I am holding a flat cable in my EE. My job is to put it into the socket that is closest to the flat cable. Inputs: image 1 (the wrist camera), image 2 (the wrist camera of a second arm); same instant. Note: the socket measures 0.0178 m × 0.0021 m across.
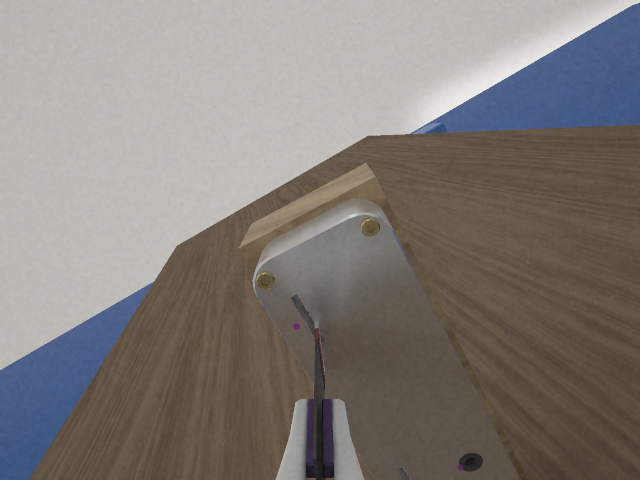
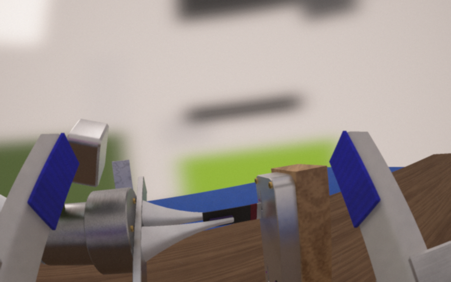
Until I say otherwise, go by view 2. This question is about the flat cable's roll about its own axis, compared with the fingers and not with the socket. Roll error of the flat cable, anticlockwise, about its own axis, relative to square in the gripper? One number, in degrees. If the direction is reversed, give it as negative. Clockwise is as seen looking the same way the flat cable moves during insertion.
7
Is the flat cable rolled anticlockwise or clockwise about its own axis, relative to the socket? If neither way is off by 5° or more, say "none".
clockwise
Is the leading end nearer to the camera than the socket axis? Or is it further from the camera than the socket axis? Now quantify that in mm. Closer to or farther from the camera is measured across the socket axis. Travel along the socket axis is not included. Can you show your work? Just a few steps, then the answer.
View 2: leading end at (261, 210), socket at (260, 200)
View 1: leading end at (319, 345), socket at (308, 320)
Let g be the gap along the axis, d the offset away from view 2's camera, and s the offset downward in view 2
s ≈ 8.6 mm
In view 2 it looks 1.5 mm out along the axis: 0.95 g + 0.31 d - 0.01 s = 1.5
In view 1 it looks 3.9 mm across the axis (right is positive): -0.69 d + 0.72 s = 3.9
Solving: g = 0.6 mm, d = 3.3 mm
Answer: 3.3 mm further
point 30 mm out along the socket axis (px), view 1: (305, 382)
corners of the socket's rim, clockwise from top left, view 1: (290, 298), (297, 295), (325, 341), (319, 344)
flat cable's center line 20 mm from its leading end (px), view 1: (319, 387)
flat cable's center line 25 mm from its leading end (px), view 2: (233, 215)
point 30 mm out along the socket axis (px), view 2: (228, 206)
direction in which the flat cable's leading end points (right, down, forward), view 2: [0.97, -0.11, 0.21]
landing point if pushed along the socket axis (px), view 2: (261, 210)
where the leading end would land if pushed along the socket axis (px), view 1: (319, 344)
